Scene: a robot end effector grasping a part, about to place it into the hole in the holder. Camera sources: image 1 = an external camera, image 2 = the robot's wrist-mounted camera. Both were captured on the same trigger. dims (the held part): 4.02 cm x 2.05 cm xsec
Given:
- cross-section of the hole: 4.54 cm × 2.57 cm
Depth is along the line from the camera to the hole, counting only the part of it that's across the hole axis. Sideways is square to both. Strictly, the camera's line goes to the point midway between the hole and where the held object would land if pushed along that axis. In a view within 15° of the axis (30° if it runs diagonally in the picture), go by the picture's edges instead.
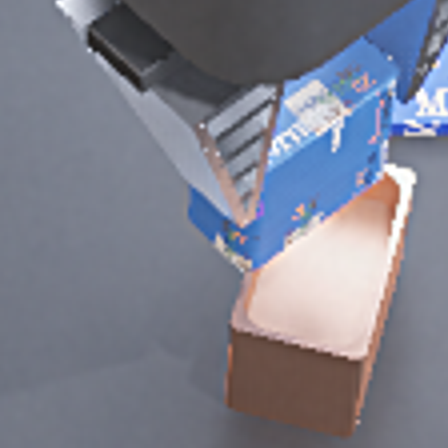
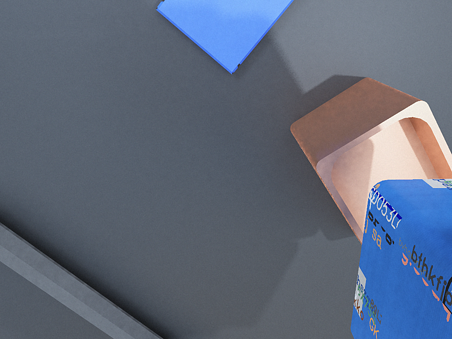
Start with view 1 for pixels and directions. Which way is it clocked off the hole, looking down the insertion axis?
Clockwise

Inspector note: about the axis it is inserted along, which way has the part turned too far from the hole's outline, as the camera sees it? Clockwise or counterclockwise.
clockwise

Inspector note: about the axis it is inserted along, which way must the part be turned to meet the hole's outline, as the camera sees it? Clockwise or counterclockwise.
counterclockwise

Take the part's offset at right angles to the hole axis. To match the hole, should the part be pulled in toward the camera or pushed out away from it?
Pulled in

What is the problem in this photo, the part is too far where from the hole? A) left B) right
A
